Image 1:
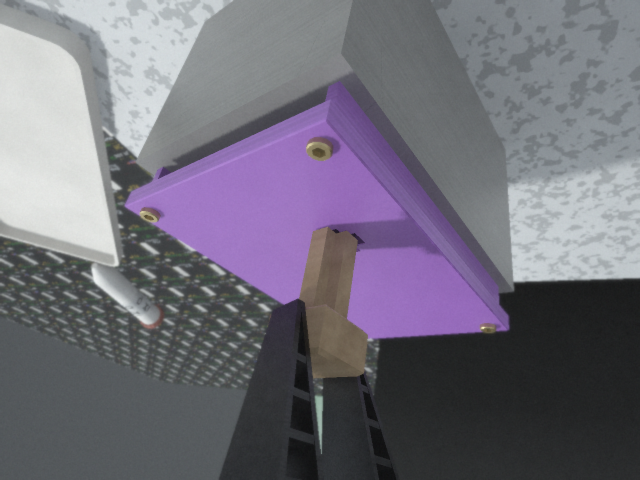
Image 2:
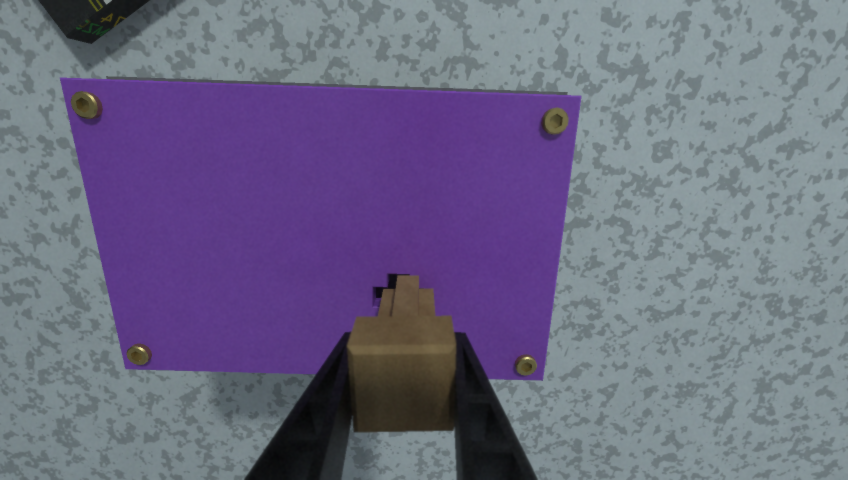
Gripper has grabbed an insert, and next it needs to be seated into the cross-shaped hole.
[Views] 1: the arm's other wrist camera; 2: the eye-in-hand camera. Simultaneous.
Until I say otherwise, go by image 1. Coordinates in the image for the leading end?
[334, 239]

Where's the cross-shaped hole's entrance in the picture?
[340, 242]

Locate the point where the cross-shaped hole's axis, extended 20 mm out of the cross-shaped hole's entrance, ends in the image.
[329, 309]

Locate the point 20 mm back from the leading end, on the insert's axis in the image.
[322, 305]

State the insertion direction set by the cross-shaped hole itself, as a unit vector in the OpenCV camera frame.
[0.17, -0.85, 0.50]

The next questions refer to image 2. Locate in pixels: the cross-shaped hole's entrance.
[398, 297]

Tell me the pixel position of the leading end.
[408, 297]

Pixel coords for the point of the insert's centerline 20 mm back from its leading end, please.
[405, 341]

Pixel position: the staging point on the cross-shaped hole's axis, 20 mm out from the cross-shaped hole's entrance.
[390, 339]

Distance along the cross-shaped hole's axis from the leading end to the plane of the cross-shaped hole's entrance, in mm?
0 mm

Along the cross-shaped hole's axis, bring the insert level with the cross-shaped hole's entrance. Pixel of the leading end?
[408, 297]

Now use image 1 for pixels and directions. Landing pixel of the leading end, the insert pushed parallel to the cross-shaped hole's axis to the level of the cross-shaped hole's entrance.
[334, 238]

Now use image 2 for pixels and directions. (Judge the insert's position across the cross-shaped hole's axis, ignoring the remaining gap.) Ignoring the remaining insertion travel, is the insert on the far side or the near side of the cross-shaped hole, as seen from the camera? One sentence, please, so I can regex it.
It is on the near side.

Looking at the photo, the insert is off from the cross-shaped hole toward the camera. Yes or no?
Yes

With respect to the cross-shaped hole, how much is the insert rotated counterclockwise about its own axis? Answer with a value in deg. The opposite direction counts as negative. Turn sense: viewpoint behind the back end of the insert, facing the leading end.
+2

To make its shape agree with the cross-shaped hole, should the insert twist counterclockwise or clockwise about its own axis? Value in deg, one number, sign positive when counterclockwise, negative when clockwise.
-2

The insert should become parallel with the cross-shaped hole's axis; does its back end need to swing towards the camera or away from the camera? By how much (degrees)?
1° towards

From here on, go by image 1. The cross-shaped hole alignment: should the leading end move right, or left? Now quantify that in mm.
2 mm right
